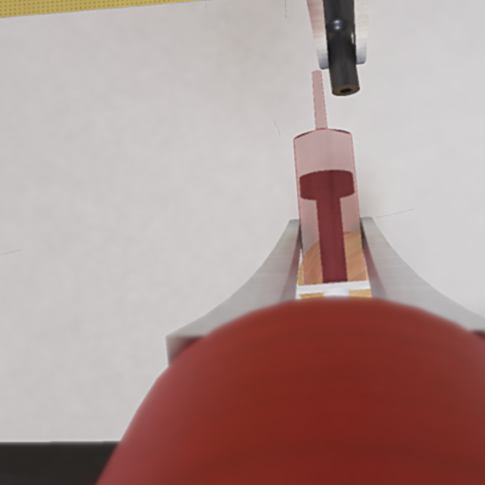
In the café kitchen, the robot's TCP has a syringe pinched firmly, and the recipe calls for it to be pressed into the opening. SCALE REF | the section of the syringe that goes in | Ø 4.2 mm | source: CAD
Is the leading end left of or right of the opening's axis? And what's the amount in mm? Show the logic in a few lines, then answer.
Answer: Leading end at (316, 72), opening at (345, 90)
Gap along the axis ≈ 0.2 mm
Pushed straight in, it lands at (316, 71)
Its miss has a component of 26.4 px left
Scale that way ≈ 2.83 px/mm
Offset = 26.4 / 2.83 = 9.3 mm
=> 9.3 mm left
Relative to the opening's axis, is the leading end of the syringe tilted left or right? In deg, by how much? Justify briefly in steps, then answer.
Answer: Leading end at (316, 72)
50 mm back along its center line: (329, 217)
If it were straight, that would be at (336, 216)
The difference has a component of 6.8 px left
At about 3.14 px/mm, that's 6.8 / 3.14 = 2.2 mm
Its back end leans asin(2.2 / 50) = 3° that way, so its leading end points right
=> 3 degrees right
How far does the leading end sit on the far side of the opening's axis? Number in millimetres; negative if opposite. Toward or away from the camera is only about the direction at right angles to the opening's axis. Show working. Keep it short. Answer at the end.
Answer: Leading end at (316, 72), opening at (345, 90)
Gap along the axis ≈ 0.2 mm
Pushed straight in, it lands at (316, 71)
Its miss has a component of 23.4 px towards the camera
Scale that way ≈ 1.1 px/mm
Offset = 23.4 / 1.1 = 21.3 mm
=> -21.3
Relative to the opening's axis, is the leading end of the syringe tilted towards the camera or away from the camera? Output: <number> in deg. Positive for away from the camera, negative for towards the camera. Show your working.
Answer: If it were straight, the syringe would be seen about 66° from end-on
It's seen about 67° from end-on
Its back end leans 67 - 66 = 1° away from the camera, so its leading end points towards the camera
=> -1
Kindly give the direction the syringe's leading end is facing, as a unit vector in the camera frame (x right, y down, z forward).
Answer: [-0.07, -0.97, 0.23]
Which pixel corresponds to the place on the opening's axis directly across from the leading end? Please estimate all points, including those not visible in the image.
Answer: (346, 91)
